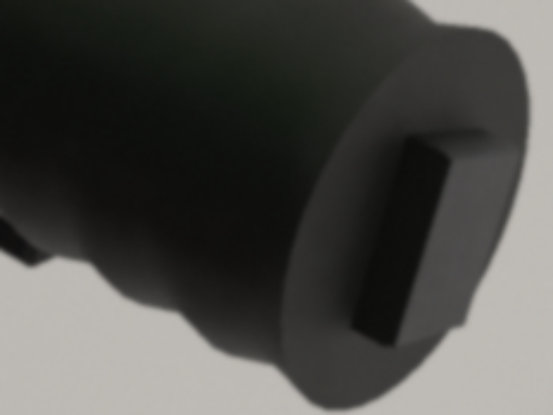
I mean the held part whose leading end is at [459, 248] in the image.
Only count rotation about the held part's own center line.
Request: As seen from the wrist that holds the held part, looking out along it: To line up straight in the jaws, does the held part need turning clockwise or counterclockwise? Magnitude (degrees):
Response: Clockwise, 17°

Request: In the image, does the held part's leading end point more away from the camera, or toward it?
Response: Toward

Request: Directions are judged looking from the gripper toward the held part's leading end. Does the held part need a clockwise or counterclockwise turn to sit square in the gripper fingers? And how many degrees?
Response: Clockwise, 17°

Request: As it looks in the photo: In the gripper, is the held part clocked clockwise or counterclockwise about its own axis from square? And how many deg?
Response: Clockwise, 17°
